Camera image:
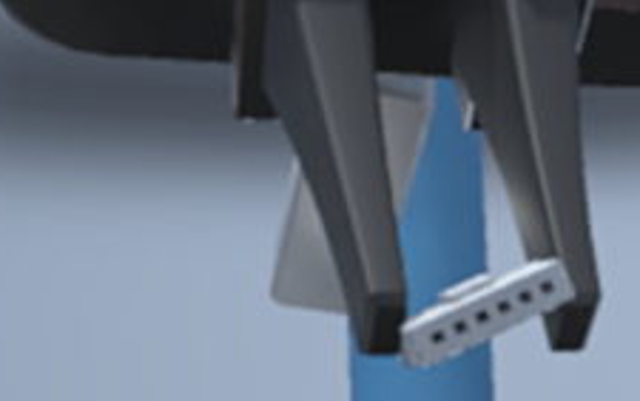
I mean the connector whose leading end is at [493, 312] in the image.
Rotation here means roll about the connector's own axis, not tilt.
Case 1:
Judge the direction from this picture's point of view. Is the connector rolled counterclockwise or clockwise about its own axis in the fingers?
Counterclockwise

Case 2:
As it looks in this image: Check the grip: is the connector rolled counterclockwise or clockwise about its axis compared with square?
Counterclockwise

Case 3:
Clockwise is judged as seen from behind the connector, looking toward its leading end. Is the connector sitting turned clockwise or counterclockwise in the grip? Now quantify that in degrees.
Clockwise, 25 degrees
